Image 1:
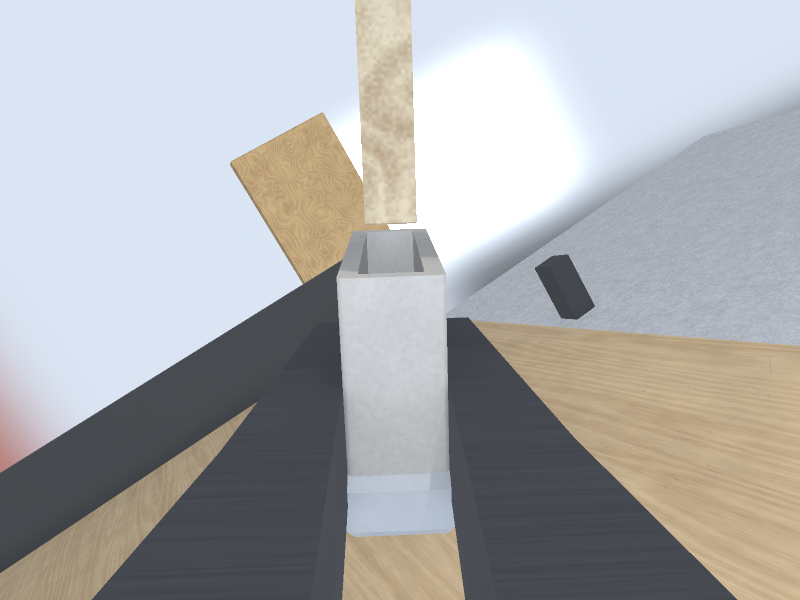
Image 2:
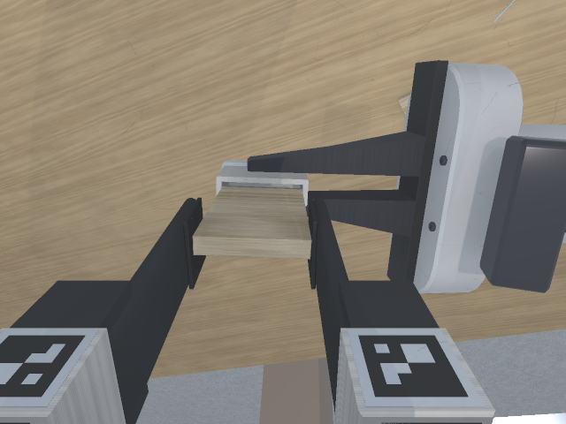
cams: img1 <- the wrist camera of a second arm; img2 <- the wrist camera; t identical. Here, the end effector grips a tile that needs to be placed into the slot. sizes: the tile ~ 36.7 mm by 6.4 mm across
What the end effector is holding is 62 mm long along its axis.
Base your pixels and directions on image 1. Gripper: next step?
It's lined up and straight, so slide it straight in.
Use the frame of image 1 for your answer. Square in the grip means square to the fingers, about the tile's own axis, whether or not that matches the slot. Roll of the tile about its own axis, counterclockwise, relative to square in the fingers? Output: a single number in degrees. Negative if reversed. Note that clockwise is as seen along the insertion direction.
-2
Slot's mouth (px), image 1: (390,248)
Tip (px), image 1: (390,209)
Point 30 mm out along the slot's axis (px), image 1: (382,37)
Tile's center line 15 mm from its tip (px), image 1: (386,104)
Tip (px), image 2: (262,194)
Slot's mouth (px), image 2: (262,191)
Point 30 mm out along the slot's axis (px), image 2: (258,210)
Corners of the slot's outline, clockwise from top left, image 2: (221,181), (303,184), (302,201), (221,198)
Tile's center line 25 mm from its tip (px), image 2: (258,211)
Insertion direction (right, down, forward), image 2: [0.00, -0.31, 0.95]
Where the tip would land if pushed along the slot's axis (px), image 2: (262,191)
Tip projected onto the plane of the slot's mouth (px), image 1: (391,248)
